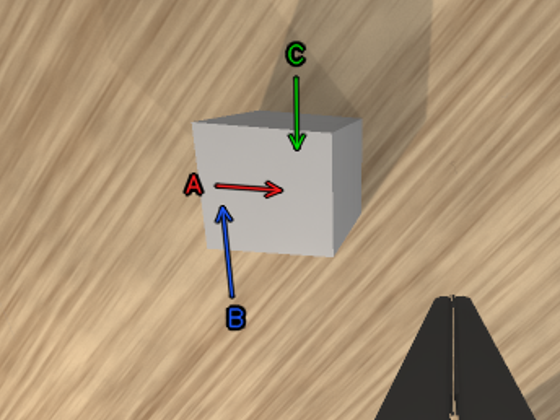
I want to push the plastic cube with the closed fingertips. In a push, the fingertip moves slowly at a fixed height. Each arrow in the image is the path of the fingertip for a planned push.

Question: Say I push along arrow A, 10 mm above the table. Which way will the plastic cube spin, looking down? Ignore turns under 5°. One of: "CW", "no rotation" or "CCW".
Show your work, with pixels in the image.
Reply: The push goes from (216, 185) to (279, 190).
In the image, it goes mostly right.
The center of mass is at (292, 176). Projected to the push's height, it's at (305, 168).
The push's line passes below the center of mass.
Pushing right, below the center of mass, turns it counterclockwise.
Answer: CCW
